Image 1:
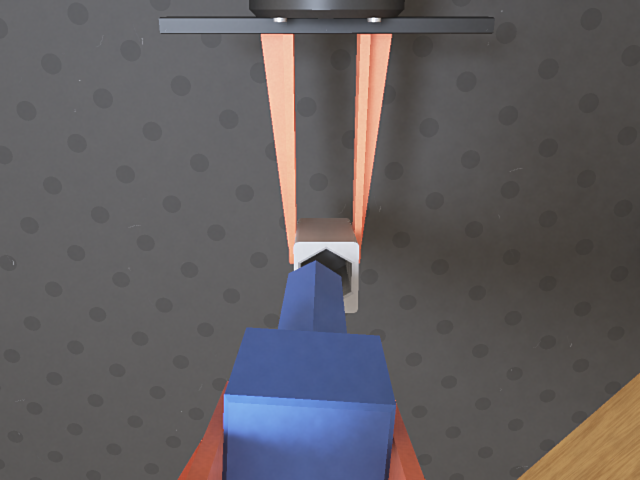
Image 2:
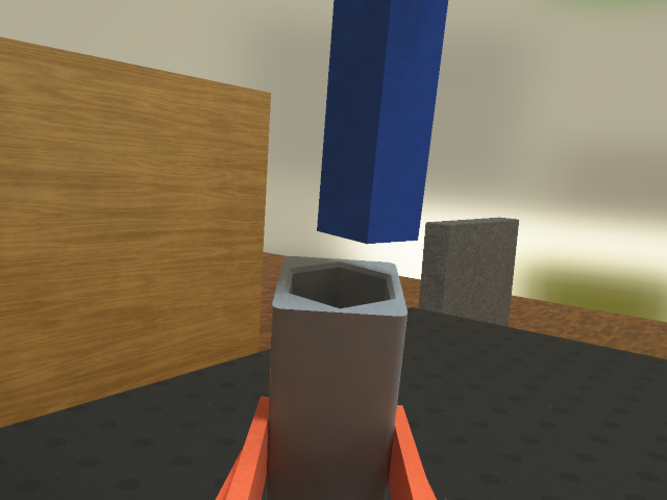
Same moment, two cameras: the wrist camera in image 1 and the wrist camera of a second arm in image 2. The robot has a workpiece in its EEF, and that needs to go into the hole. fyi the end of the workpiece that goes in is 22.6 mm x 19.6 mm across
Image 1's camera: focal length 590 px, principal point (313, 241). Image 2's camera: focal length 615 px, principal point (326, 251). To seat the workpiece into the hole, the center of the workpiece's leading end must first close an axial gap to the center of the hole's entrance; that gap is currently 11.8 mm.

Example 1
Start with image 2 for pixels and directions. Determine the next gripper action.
Roll the workpiece 3° counterclockwise, as seen from its back end. Shift the workpiece 4.7 mm left and 1.4 mm closer to the camera. Then guide it straight in.
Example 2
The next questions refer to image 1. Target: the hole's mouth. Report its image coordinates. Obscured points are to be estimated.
(326, 278)
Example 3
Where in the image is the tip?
(314, 289)
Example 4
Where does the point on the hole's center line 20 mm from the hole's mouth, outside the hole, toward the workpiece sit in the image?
(327, 292)
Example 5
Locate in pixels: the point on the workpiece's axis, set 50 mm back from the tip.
(311, 343)
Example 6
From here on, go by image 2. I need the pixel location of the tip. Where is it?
(367, 228)
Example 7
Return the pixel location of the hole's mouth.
(339, 282)
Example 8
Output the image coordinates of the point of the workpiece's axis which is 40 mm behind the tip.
(388, 17)
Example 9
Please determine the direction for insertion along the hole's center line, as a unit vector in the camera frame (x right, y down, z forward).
[-0.06, 0.94, 0.33]
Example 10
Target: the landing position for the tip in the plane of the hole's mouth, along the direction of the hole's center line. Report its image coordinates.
(362, 282)
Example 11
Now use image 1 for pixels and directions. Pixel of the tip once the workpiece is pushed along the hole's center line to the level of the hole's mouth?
(314, 280)
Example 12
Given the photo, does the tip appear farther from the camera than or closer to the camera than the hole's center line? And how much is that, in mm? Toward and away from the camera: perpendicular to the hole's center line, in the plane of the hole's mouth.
Farther, 0.9 mm
